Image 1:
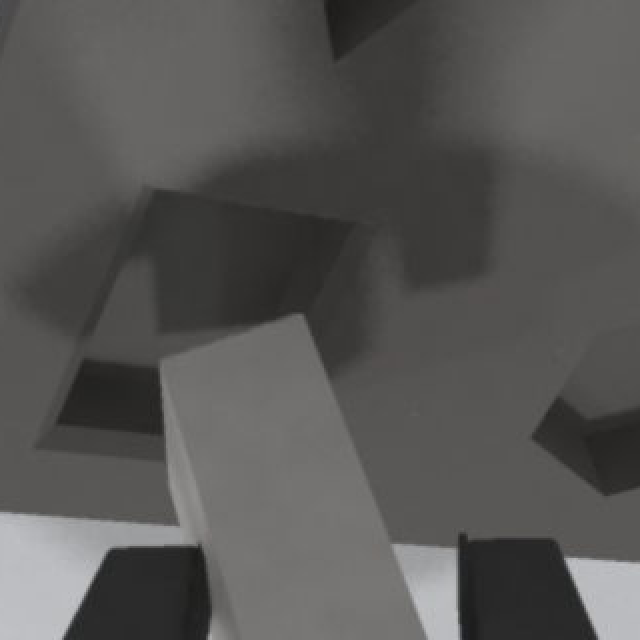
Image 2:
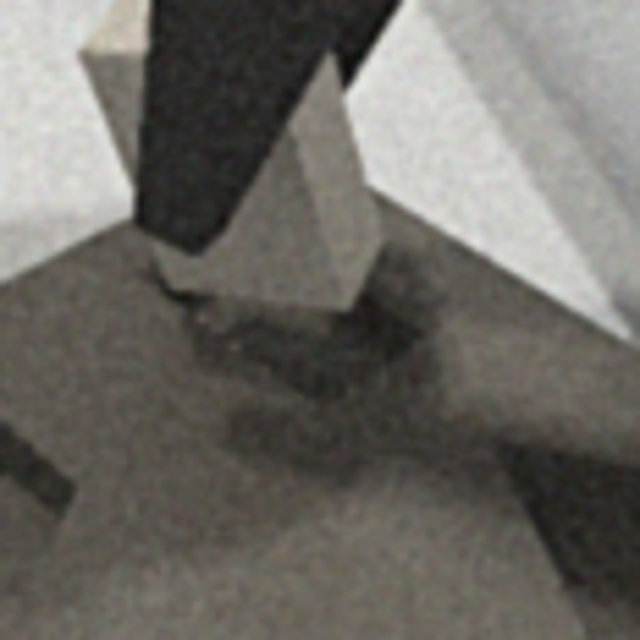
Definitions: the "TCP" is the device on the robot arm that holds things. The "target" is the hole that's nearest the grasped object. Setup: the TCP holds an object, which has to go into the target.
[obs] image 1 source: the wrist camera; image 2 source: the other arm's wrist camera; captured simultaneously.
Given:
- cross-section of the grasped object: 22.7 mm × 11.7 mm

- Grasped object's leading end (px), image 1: (231, 399)
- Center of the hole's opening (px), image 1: (203, 339)
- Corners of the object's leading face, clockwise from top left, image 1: (164, 356), (294, 313), (287, 436), (173, 477)
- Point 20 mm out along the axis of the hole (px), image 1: (222, 547)
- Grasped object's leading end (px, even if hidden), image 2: (278, 266)
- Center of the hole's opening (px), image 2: (288, 299)
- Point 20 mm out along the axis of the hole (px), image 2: (297, 162)
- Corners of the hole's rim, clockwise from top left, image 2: (150, 273), (260, 214), (429, 325), (321, 396)
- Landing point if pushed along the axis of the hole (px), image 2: (275, 306)
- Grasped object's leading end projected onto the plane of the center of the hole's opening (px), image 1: (224, 343)
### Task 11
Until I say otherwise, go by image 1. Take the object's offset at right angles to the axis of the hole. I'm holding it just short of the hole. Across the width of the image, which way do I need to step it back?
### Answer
To the left.
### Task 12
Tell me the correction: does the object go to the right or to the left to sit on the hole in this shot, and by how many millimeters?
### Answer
To the left, 1.8 millimeters
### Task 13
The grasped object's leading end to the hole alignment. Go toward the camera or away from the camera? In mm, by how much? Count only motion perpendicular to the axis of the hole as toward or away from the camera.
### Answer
0.9 mm toward
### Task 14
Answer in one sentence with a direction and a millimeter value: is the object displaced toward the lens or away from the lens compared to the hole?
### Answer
It is displaced 0.9 mm away from the lens.
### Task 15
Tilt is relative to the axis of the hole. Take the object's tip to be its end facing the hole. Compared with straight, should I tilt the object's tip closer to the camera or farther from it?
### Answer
Farther from the camera.
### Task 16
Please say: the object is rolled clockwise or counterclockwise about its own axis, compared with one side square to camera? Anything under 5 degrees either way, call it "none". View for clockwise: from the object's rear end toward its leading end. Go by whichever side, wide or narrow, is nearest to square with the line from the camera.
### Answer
Clockwise
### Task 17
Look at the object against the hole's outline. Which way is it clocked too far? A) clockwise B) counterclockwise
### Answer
B
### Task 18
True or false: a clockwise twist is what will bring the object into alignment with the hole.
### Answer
True
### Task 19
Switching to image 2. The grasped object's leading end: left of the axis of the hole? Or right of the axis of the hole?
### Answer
Left
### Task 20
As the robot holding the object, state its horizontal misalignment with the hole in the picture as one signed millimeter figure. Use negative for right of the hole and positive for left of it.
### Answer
+1.5 mm
